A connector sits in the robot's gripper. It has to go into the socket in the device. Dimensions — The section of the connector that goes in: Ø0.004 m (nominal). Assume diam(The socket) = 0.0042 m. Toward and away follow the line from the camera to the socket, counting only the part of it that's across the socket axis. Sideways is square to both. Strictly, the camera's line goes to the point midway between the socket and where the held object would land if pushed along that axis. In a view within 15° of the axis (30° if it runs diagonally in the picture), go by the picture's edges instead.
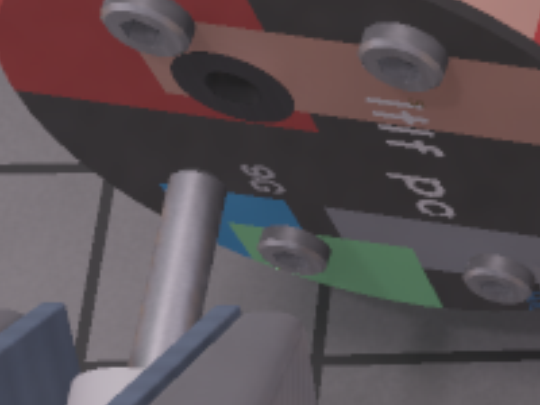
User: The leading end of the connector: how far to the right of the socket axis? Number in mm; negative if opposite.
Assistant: 0

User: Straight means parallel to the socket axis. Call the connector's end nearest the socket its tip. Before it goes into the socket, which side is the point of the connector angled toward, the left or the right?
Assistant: It's angled toward the left.

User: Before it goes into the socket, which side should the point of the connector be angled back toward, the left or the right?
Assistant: It should be angled back toward the right.
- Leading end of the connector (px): (199, 178)
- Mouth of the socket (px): (233, 88)
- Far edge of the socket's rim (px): (228, 100)
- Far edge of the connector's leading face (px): (196, 187)
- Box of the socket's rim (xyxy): [204, 71, 262, 104]
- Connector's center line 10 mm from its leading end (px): (174, 298)
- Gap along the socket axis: 8 mm
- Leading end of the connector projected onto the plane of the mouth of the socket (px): (233, 88)
